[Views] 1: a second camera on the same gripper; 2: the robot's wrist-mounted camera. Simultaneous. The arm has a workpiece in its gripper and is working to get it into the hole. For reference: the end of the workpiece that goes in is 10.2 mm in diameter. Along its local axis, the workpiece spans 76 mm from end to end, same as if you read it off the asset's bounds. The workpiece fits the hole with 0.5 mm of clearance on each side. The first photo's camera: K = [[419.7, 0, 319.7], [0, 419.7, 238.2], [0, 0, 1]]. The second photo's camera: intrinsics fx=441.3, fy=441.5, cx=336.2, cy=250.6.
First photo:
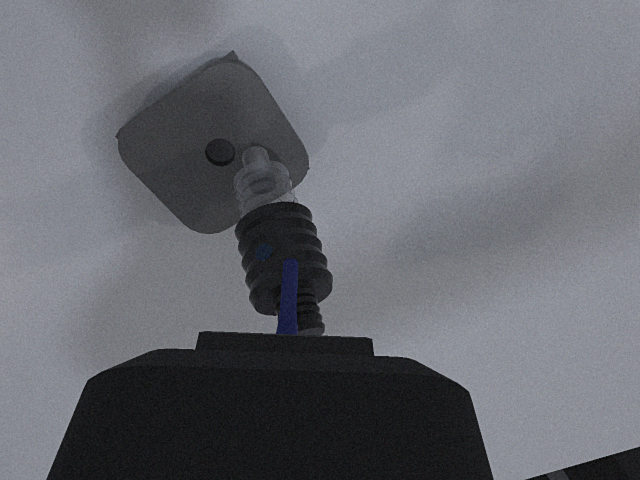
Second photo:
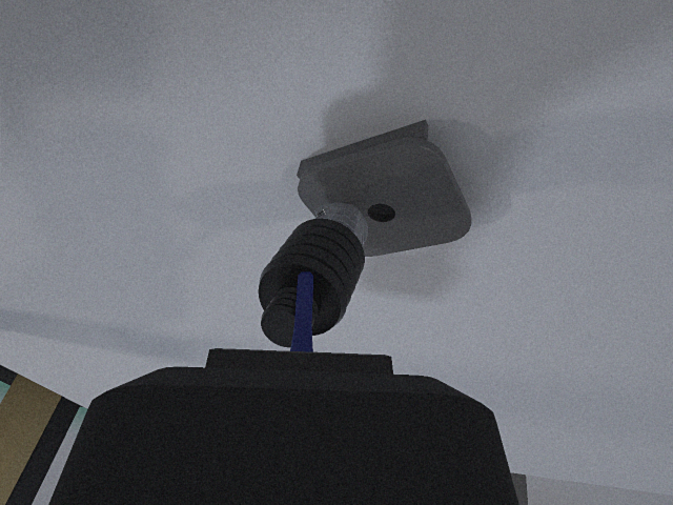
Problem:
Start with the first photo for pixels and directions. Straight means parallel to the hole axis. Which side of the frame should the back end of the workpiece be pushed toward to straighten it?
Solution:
Left
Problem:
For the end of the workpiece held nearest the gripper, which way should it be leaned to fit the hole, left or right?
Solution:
left
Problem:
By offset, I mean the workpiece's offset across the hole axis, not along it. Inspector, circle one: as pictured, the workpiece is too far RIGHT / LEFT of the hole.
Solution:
Right
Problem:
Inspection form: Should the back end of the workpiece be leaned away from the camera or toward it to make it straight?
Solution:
The back end should be leaned 24° toward the camera.
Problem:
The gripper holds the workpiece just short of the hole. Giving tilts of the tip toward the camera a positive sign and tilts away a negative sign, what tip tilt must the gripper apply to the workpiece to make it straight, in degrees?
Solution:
-24°
